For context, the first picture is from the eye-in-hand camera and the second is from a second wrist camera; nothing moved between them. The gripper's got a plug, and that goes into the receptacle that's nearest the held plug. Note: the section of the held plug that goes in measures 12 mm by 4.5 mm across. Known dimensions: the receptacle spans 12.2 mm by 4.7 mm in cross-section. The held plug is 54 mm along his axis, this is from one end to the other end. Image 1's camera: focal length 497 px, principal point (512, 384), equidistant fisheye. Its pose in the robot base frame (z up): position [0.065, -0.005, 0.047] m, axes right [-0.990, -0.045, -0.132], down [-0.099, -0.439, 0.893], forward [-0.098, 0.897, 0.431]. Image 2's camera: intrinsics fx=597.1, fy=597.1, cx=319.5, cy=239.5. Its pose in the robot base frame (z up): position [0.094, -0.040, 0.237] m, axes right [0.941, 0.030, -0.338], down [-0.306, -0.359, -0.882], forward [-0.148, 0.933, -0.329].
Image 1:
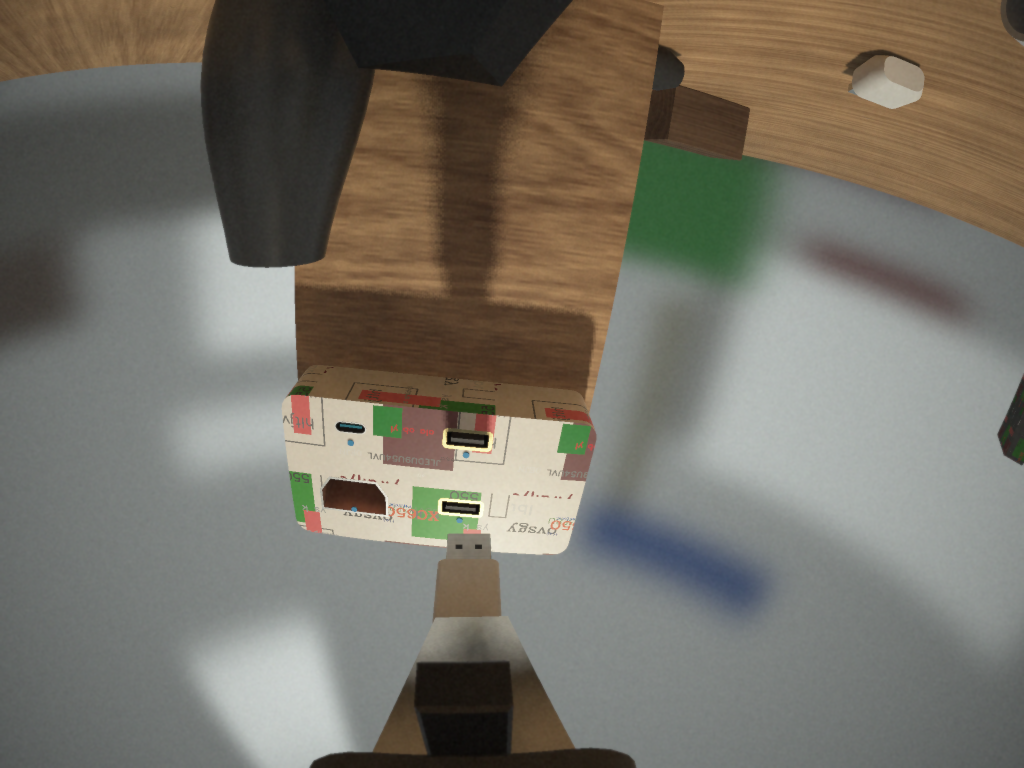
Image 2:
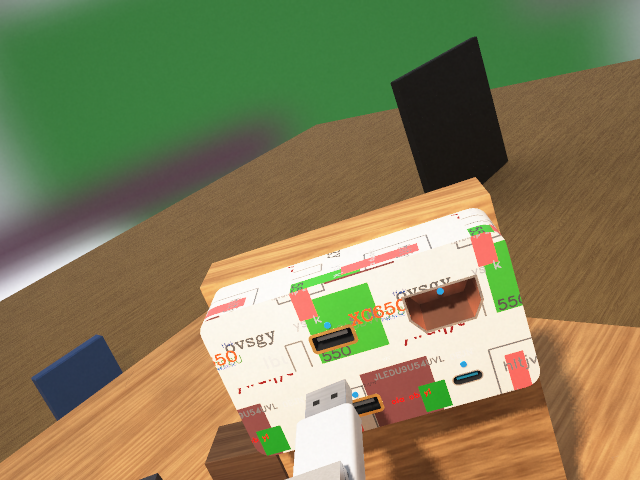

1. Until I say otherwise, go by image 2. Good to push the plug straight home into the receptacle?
No. Swing the plug's back end 3° toward the viewer, pivoting on its tip. Roll it 6° clockwise, as seen from its back end. Move the plug 1 mm to the right and 5 mm toward the viewer. Then push it straight in.
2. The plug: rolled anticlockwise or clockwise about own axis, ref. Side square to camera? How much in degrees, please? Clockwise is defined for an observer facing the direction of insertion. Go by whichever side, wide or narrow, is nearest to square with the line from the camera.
anticlockwise, 26°
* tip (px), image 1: (469, 539)
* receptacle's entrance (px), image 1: (460, 508)
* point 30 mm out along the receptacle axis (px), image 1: (456, 578)
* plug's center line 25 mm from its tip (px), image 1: (467, 605)
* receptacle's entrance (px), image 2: (333, 339)
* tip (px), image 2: (328, 391)
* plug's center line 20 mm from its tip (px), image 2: (328, 444)
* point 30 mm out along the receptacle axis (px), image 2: (332, 400)
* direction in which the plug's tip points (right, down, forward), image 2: [0.01, -0.40, 0.91]
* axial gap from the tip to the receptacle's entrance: 19 mm
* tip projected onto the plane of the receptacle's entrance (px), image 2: (329, 354)
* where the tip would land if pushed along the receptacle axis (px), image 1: (470, 497)
